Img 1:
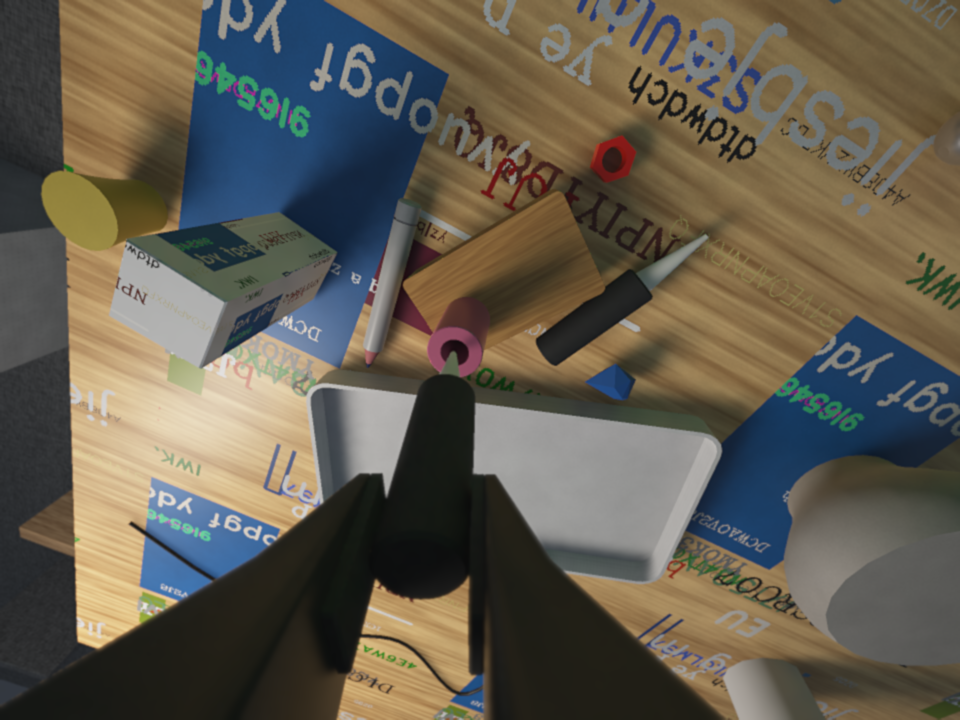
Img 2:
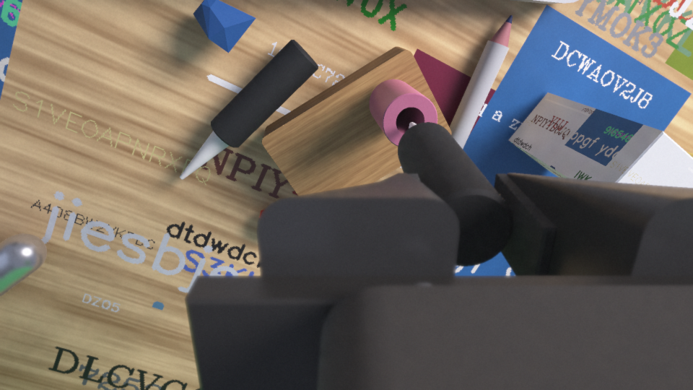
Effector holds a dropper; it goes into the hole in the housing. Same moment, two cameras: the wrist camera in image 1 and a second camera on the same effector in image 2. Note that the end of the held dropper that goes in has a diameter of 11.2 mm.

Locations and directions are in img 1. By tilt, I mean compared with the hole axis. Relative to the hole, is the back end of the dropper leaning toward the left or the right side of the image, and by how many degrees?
Toward the right side, 4.9 degrees
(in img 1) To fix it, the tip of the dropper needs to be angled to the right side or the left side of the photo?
It needs to be angled to the right side.
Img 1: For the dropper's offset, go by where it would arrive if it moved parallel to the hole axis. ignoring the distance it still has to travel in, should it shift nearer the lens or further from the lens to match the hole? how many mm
further from the lens, 0.6 mm
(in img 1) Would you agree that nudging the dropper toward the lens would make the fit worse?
Yes
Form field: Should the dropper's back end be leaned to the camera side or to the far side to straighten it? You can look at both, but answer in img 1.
The back end should be leaned 2.2° to the far side.
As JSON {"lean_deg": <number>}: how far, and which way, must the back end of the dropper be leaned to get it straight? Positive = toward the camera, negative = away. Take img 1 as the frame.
{"lean_deg": -2.2}
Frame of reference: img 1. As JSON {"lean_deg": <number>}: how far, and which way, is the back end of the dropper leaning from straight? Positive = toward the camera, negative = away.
{"lean_deg": 2.2}
